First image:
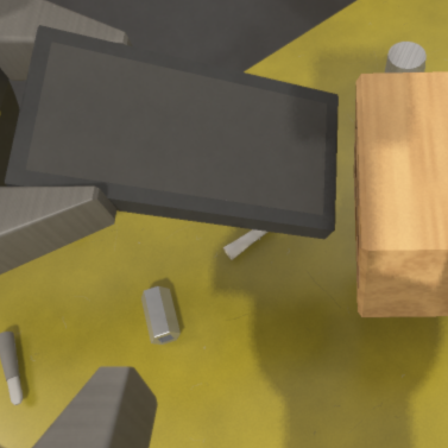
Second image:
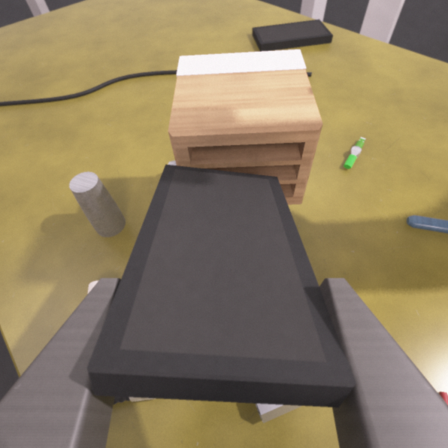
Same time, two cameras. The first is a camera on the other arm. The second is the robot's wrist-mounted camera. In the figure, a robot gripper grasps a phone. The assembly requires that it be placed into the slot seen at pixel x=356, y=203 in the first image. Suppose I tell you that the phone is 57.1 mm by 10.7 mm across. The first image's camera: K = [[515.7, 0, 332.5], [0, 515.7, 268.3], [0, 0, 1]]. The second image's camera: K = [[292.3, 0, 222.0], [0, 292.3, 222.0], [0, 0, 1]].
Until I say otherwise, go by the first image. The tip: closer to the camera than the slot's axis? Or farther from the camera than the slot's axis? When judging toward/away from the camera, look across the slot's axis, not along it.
Farther

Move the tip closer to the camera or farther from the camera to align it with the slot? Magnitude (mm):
Closer, 2 mm

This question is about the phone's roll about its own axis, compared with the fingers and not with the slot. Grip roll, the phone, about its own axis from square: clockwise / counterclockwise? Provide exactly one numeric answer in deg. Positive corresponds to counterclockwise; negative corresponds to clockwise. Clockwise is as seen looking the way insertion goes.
-7

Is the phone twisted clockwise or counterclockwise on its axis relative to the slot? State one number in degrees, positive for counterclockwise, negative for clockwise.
-10

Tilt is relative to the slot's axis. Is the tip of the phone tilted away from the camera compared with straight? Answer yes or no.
yes

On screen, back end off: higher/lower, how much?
Higher, 10°

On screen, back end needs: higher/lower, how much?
Lower, 10°
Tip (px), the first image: [332, 166]
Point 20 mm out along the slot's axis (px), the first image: [305, 204]
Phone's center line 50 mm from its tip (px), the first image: [201, 141]
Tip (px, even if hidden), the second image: [220, 179]
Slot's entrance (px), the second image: [245, 174]
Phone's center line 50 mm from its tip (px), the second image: [221, 237]
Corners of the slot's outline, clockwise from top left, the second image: [191, 168], [300, 164], [296, 179], [194, 183]
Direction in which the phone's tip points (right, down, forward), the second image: [-0.01, -0.56, 0.83]
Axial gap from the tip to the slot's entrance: 9 mm
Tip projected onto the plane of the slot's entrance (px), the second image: [220, 167]
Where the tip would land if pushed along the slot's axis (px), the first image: [356, 165]
